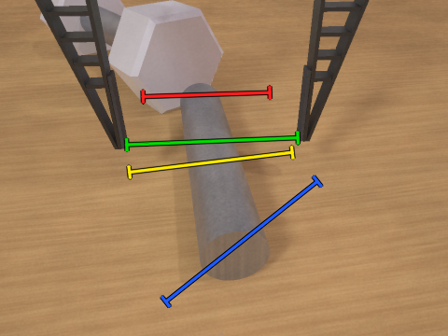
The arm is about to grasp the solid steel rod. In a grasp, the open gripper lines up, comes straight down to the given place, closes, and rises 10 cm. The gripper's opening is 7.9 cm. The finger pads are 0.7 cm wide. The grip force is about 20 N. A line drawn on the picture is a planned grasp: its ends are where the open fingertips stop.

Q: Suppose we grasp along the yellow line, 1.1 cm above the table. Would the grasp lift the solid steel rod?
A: Yes
